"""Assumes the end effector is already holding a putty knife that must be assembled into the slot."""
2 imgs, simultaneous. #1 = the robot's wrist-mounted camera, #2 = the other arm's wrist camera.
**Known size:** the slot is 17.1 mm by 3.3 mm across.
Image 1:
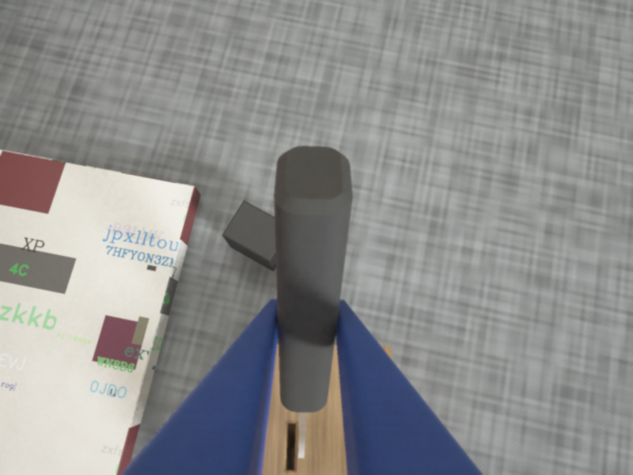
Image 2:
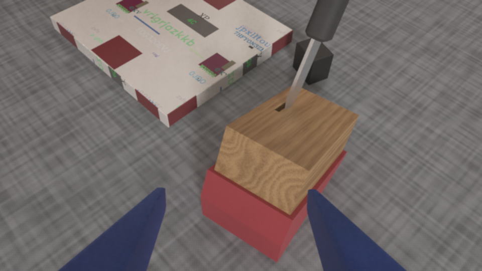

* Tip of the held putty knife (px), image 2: x=287, y=107
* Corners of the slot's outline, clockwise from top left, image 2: x=274, y=109, x=285, y=101, x=289, y=103, x=278, y=111
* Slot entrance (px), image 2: x=282, y=106
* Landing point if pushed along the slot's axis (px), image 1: x=301, y=444
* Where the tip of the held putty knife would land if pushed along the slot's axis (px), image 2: x=287, y=108

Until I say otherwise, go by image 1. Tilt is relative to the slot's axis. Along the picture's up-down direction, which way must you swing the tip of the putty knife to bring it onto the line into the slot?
Upward

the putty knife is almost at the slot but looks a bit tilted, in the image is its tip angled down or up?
its tip is angled down.
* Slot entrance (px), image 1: x=290, y=445
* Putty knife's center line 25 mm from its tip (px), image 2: x=302, y=72

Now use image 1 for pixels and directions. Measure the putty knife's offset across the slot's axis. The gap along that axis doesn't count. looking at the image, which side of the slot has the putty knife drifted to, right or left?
right

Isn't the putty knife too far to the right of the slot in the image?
Yes
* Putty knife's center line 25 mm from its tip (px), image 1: x=302, y=415
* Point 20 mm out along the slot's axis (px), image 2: x=291, y=79

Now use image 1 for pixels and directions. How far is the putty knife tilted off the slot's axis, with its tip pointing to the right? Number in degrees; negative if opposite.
-1
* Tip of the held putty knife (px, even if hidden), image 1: x=301, y=444
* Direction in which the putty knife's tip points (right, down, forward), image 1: [-0.03, 0.70, 0.72]

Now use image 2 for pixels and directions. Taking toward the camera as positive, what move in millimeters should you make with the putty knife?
-0.8 mm
